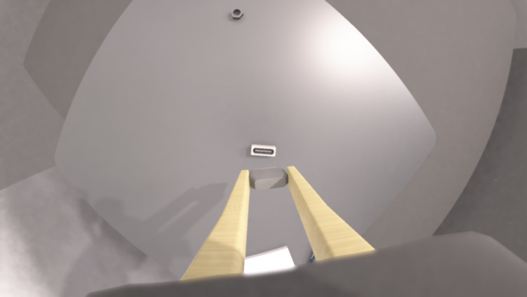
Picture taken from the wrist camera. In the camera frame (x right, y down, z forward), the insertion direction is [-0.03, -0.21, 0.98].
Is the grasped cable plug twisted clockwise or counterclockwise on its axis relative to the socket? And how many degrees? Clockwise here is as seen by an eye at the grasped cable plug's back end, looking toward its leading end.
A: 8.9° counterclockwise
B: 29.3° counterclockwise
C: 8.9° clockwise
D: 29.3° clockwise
A
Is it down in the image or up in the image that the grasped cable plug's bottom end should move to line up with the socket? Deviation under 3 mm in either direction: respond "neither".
neither
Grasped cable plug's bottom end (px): (265, 171)
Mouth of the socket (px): (263, 151)
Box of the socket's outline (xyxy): [253, 148, 273, 154]
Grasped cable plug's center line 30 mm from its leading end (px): (270, 183)
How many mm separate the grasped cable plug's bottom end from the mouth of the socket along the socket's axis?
Unclear from nearly end-on: probably 62 to 86 mm. A look from the side would help.
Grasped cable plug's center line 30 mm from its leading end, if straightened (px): (267, 186)
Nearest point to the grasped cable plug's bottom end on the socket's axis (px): (266, 171)
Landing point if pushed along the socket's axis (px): (262, 151)
